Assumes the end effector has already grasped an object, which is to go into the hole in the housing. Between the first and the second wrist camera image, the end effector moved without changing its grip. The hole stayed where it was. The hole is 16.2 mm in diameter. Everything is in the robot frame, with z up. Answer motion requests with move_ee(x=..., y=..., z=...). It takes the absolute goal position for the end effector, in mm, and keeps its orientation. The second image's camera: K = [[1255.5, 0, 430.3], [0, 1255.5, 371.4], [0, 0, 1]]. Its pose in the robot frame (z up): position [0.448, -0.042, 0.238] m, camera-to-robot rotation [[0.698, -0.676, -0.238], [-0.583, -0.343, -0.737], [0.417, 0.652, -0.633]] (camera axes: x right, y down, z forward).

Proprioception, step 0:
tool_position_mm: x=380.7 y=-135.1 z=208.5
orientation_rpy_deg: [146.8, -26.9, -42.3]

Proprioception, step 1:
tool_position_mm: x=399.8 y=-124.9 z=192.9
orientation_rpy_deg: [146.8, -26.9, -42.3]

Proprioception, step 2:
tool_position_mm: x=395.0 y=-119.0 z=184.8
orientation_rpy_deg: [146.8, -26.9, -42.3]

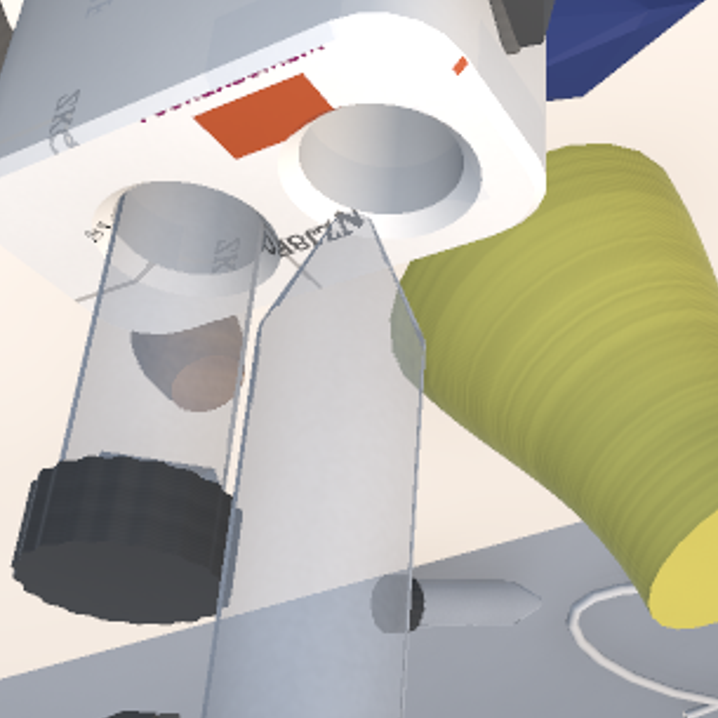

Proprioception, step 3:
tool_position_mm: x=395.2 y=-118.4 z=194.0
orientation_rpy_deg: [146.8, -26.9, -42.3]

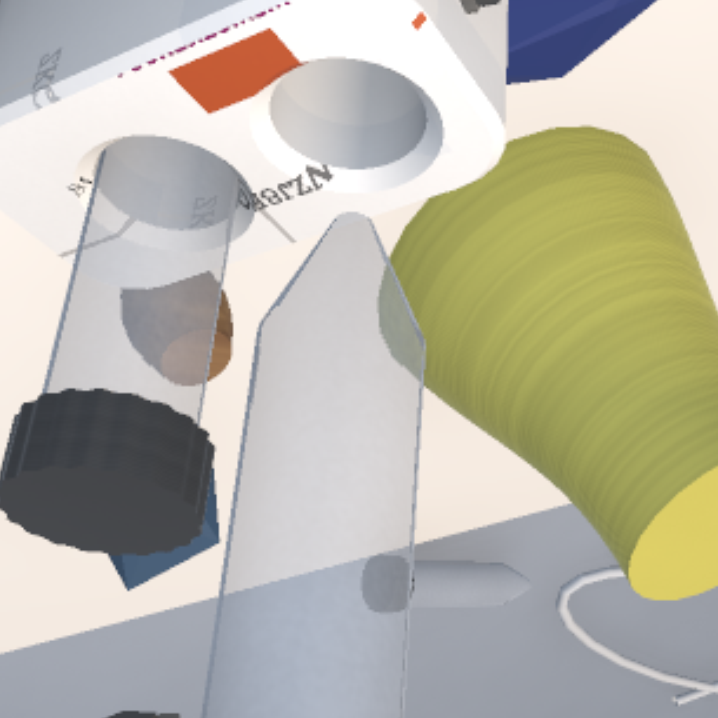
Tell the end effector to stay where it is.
move_ee(x=395.2, y=-118.4, z=194.0)

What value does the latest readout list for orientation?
[146.8, -26.9, -42.3]

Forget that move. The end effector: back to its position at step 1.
move_ee(x=399.8, y=-124.9, z=192.9)
